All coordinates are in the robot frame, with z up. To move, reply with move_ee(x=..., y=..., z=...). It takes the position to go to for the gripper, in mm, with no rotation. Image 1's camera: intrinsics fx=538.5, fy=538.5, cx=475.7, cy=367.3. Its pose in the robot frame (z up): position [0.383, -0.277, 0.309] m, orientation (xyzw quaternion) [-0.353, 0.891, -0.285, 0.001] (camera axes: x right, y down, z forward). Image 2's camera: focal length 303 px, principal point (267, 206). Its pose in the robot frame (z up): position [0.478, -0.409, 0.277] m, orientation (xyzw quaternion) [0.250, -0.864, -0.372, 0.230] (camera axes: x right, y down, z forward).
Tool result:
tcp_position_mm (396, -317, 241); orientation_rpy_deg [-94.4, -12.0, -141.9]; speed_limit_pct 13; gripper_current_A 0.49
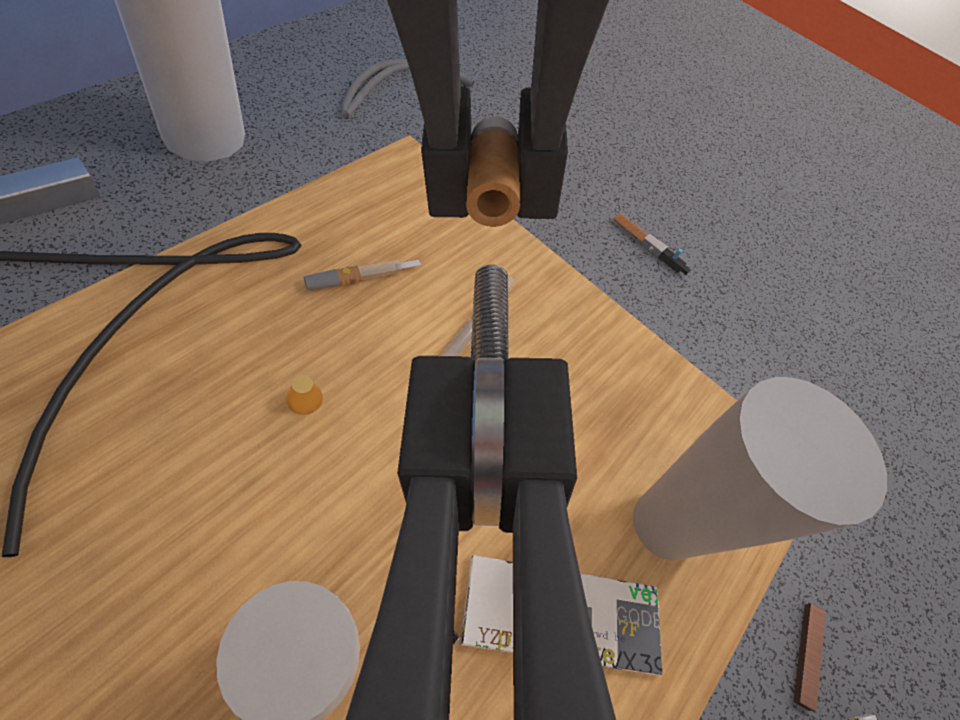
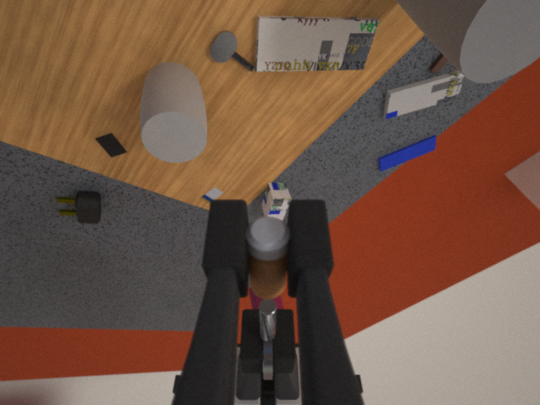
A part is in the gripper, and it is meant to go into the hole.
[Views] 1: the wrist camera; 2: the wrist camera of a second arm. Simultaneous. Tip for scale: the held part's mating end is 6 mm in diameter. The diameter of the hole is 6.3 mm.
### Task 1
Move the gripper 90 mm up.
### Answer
move_ee(x=396, y=-317, z=331)
